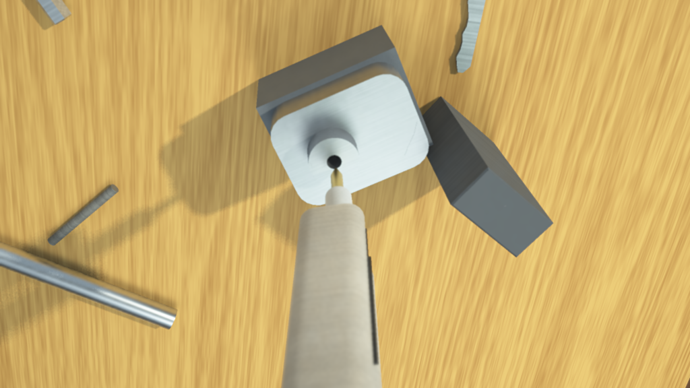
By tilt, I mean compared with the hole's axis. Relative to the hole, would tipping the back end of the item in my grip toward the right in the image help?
Yes

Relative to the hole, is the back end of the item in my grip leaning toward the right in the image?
No

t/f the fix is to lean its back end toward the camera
true

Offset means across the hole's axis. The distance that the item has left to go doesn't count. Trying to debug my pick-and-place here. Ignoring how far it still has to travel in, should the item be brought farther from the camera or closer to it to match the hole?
Closer
